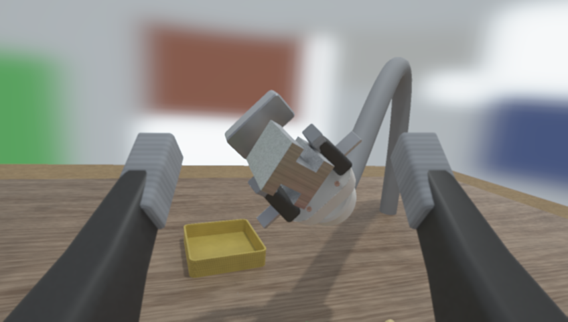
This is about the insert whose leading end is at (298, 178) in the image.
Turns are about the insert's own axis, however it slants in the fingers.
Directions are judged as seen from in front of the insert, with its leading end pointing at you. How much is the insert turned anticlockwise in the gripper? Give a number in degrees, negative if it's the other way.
+16
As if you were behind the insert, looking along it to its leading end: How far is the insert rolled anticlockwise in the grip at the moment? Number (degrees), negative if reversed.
-16
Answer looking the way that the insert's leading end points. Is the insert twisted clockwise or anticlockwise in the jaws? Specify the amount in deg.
16° clockwise
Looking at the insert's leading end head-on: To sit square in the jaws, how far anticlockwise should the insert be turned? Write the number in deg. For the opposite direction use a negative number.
-16
